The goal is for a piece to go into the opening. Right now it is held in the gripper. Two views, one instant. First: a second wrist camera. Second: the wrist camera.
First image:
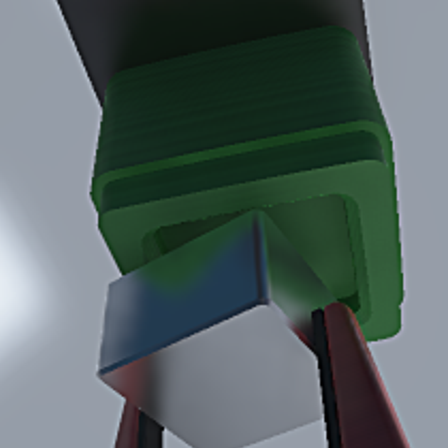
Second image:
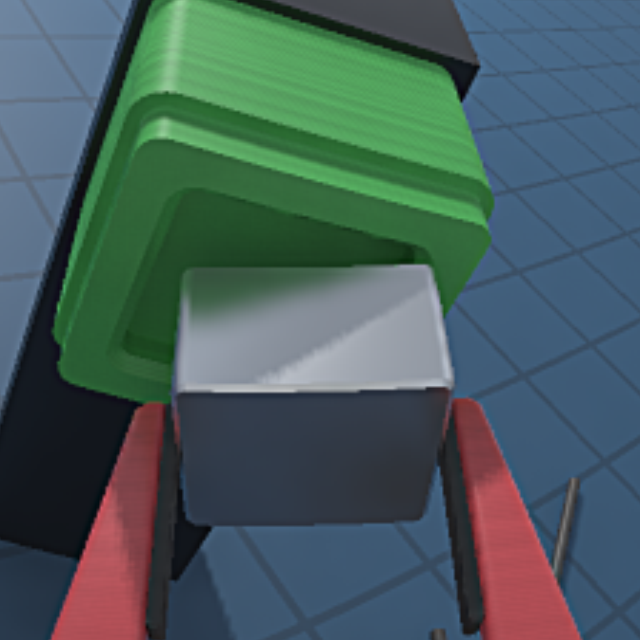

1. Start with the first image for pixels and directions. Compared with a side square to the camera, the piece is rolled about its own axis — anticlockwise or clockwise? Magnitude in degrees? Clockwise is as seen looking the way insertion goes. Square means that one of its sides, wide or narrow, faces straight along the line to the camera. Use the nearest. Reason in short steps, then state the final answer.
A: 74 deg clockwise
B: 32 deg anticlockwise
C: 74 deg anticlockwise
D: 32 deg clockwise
Across its leading end, its midline runs from (161, 331) to (305, 265)
Square to the camera, that would run from (144, 302) to (316, 297)
So it's rolled about 32° anticlockwise
Answer: B

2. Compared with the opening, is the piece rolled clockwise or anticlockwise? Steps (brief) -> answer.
Across its leading end, its midline runs from (161, 331) to (305, 265)
Matched to the opening, that would run from (148, 313) to (315, 285)
So it's rolled about 20° anticlockwise
Answer: anticlockwise

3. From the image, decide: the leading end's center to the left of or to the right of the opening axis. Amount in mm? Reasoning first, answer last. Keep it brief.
Leading end at (230, 299), opening at (265, 282)
Gap along the axis ≈ 3.2 mm
Pushed straight in, it lands at (229, 286)
Its miss has a component of 35.5 px to the left
Scale that way ≈ 5.49 px/mm
Offset = 35.5 / 5.49 = 6.5 mm
Answer: 6.5 mm left

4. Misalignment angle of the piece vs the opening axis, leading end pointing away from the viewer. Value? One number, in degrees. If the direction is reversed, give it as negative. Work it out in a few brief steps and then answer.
Leading end at (230, 299)
20 mm back along its center line: (233, 390)
If it were straight, that would be at (235, 394)
The difference has a component of 3.5 px toward the viewer
At about 3.28 px/mm, that's 3.5 / 3.28 = 1.1 mm
Its rear end leans asin(1.1 / 20) = 3° that way, so its leading end points away from the viewer
Answer: 3
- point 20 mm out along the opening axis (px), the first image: (273, 373)
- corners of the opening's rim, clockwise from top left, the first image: (149, 237), (345, 200), (362, 320), (199, 348)
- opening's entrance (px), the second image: (263, 315)
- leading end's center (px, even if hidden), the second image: (306, 345)
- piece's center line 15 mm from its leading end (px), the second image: (309, 431)
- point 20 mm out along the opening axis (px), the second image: (264, 425)
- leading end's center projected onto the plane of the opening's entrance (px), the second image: (305, 329)

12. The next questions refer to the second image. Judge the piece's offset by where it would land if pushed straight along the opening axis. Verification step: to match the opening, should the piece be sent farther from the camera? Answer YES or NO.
NO
